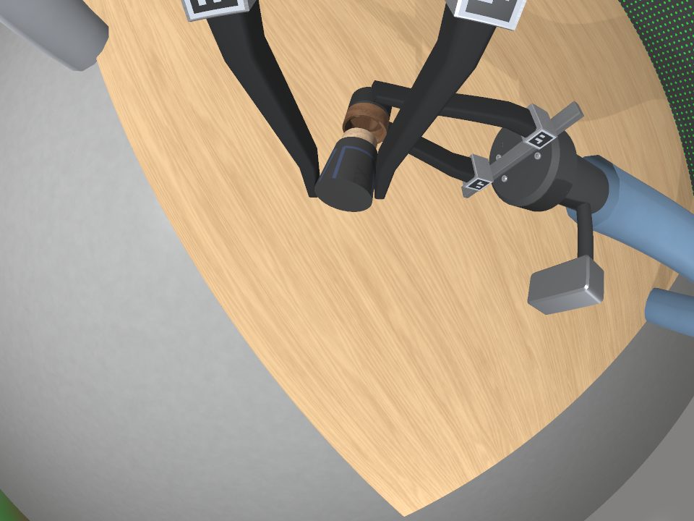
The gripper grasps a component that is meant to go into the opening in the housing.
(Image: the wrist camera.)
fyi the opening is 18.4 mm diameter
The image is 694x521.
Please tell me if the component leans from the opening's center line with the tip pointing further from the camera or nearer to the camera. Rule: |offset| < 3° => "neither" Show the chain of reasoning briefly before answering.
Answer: Tip at (360, 139)
30 mm back along its center line: (345, 187)
If it were straight, that would be at (347, 188)
The difference has a component of 0.8 px nearer to the camera
At about 1.13 px/mm, that's 0.8 / 1.13 = 0.7 mm
Its back end leans asin(0.7 / 30) = 1° that way, so its tip points further from the camera
So: neither

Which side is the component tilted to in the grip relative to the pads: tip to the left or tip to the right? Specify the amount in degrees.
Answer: Right, 13°

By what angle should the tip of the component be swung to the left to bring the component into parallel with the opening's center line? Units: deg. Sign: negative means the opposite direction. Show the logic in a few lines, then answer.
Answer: Tip at (360, 139)
30 mm back along its center line: (345, 187)
If it were straight, that would be at (347, 188)
The difference has a component of 2.1 px to the left
At about 2.21 px/mm, that's 2.1 / 2.21 = 1.0 mm
Its back end leans asin(1.0 / 30) = 2° that way, so its tip points to the right
So: +2
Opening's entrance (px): (364, 130)
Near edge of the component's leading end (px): (363, 128)
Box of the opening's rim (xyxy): [346, 118, 382, 142]
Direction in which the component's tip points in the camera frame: [0.24, -0.91, 0.34]
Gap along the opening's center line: 4.9 mm
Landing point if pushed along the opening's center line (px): (361, 132)
